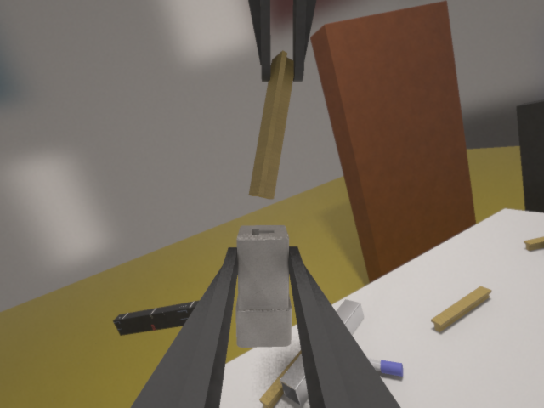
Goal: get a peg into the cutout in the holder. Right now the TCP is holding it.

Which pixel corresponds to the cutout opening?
[262, 231]
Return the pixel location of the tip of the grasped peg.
[262, 197]
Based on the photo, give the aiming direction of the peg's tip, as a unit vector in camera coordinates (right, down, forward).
[-0.16, 0.98, -0.11]
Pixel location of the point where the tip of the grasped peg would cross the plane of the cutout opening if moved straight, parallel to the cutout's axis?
[262, 231]
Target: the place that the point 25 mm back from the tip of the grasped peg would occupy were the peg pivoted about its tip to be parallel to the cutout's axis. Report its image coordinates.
[262, 145]
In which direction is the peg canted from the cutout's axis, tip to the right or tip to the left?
Left
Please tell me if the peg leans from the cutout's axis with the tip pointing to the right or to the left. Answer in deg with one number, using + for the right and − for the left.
-10
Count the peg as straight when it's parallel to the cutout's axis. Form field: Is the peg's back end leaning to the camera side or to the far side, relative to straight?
The back end leans 17° to the far side.
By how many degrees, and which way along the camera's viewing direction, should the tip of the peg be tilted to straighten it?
17° away from the camera
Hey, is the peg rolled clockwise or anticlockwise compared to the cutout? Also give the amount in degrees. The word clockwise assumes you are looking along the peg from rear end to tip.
28° anticlockwise
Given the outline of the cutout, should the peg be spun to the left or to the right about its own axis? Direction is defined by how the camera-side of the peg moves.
Left
